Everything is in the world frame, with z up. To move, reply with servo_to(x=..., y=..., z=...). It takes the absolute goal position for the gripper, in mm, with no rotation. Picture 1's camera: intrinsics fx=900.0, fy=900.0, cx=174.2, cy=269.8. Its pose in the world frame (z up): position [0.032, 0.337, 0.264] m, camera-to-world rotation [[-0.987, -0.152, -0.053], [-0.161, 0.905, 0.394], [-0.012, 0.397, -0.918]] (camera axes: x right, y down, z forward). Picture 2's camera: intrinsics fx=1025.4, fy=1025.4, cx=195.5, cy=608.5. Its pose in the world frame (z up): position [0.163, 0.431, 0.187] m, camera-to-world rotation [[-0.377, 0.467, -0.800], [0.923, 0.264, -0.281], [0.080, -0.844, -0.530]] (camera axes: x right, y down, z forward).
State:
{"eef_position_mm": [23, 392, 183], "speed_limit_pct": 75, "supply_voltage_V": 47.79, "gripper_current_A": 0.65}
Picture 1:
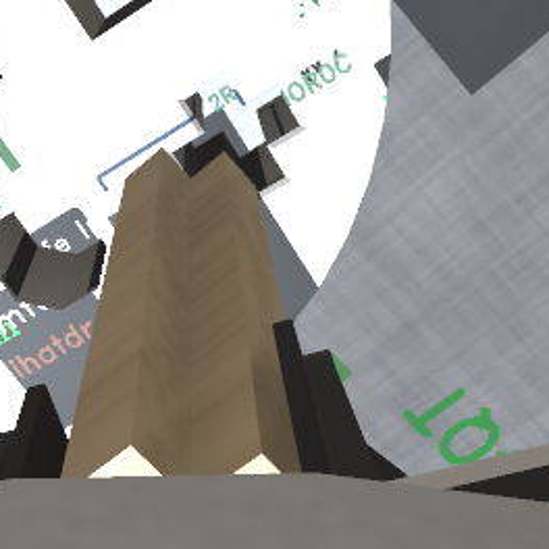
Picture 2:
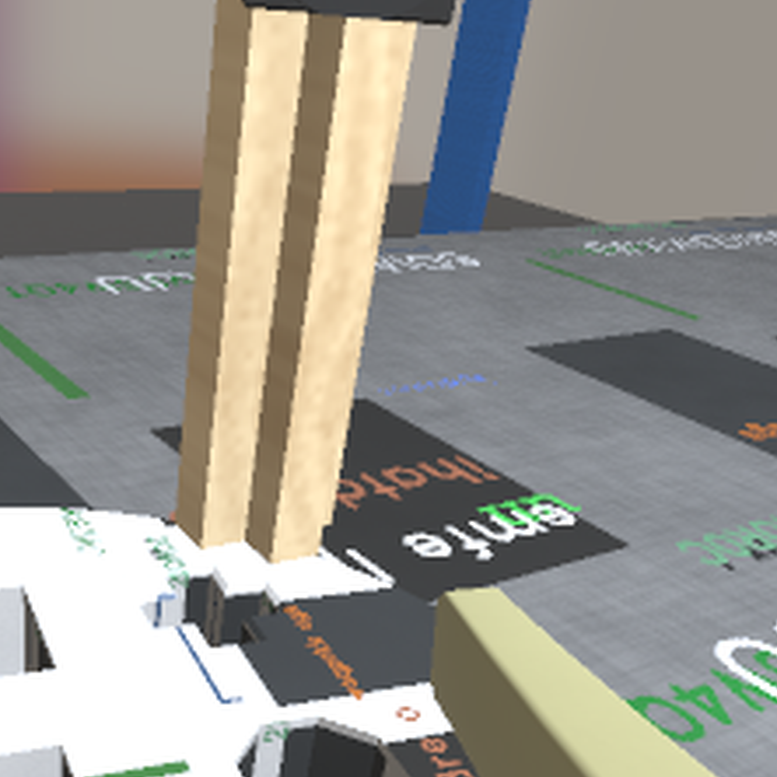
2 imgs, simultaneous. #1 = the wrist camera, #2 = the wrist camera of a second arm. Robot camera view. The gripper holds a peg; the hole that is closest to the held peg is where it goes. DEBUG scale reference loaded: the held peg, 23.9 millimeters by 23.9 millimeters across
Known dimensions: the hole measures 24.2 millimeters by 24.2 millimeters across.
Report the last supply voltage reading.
47.79 V
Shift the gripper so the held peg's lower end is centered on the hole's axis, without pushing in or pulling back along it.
servo_to(x=15, y=384, z=183)
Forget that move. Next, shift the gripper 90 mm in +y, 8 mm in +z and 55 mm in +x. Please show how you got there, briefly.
Now at [23, 392, 183]
Move by [55, 90, 8]
x: 23 + 55 = 78
y: 392 + 90 = 482
z: 183 + 8 = 191
So: servo_to(x=78, y=482, z=191)
